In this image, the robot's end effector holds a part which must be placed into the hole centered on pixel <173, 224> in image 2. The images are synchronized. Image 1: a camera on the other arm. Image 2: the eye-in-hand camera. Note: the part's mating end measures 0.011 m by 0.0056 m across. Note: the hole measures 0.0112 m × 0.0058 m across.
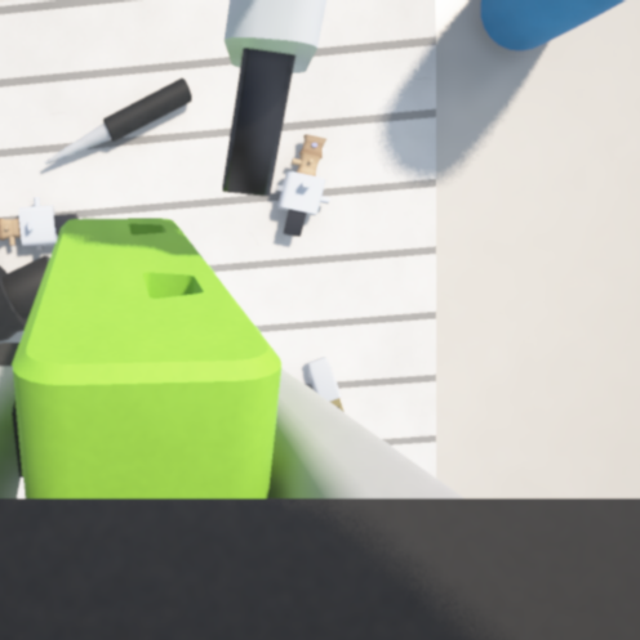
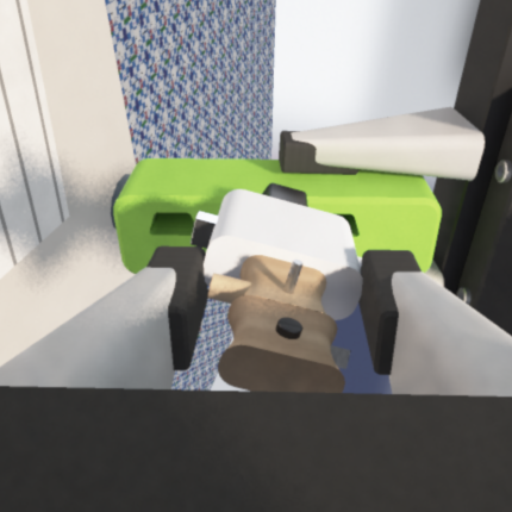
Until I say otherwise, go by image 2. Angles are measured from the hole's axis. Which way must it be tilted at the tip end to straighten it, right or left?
left
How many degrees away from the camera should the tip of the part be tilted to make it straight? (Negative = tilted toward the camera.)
-6°
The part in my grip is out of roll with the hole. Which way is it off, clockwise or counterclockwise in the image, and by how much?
Clockwise, by 15°.
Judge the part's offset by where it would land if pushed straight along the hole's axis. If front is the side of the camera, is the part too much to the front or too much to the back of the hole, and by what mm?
Too much to the front, 14.5 mm.
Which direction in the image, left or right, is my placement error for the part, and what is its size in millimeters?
Right, 22.3 mm
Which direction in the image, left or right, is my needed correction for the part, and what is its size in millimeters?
Left, 22.3 mm
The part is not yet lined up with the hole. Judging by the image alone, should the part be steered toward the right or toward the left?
Toward the left
